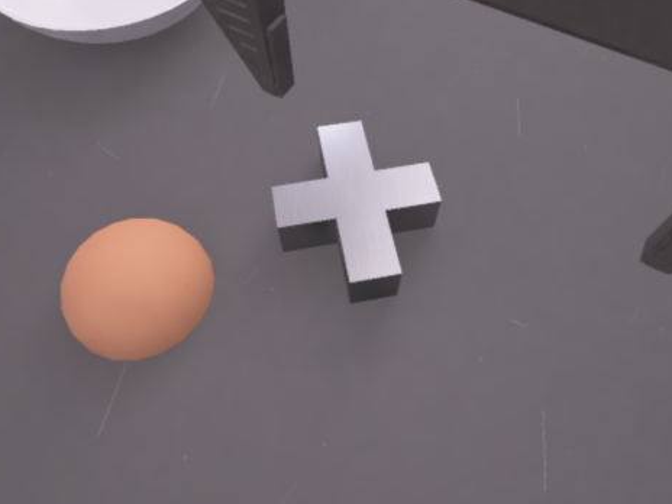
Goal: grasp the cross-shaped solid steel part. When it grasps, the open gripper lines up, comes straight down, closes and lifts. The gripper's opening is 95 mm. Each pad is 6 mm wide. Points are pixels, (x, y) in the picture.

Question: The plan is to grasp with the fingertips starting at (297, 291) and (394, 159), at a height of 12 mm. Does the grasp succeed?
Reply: Yes
